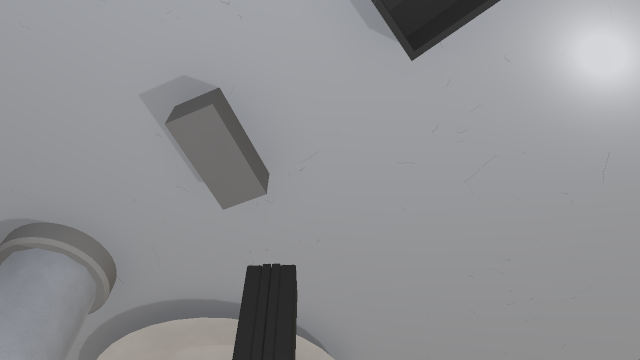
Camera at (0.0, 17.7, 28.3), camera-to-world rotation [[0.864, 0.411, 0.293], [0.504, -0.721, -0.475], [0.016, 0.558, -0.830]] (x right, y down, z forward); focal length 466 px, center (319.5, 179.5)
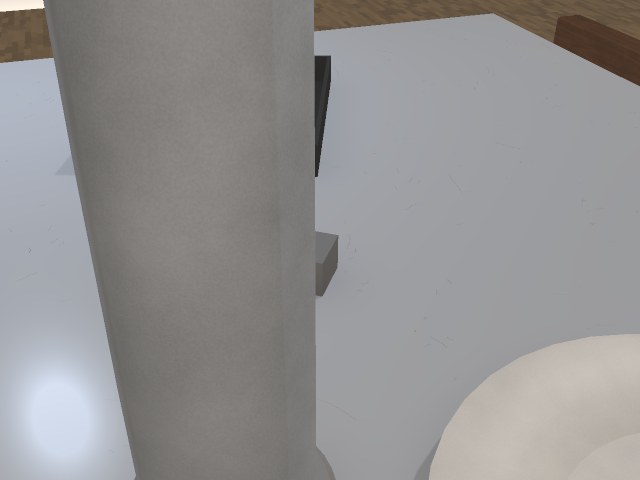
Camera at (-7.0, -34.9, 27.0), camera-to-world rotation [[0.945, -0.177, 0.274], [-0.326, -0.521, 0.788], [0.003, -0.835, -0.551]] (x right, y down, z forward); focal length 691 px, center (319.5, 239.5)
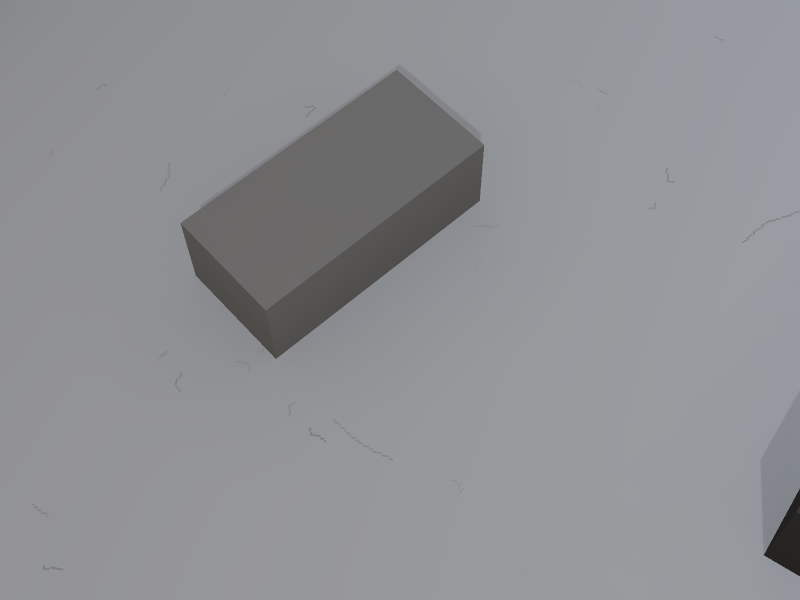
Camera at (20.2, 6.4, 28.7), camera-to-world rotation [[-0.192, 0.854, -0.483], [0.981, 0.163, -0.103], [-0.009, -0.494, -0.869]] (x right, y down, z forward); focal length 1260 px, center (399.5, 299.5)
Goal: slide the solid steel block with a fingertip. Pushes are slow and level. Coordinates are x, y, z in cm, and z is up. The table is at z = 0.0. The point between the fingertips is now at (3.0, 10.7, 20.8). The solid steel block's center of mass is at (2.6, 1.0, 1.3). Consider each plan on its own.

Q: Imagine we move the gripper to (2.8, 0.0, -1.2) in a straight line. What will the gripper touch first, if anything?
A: The solid steel block

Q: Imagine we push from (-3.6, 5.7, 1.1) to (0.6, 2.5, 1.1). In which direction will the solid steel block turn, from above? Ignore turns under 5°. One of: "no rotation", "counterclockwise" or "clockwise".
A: no rotation

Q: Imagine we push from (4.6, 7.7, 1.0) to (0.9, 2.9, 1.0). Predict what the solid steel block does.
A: It slides, and turns counterclockwise by about 20° (seen from above).

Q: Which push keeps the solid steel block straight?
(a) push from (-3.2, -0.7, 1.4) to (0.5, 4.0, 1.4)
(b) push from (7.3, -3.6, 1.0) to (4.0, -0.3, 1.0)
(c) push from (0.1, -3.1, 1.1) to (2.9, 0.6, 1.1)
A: (b)

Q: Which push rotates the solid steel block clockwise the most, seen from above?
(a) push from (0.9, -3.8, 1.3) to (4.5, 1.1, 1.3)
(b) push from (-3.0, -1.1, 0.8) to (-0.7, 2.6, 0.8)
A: (b)
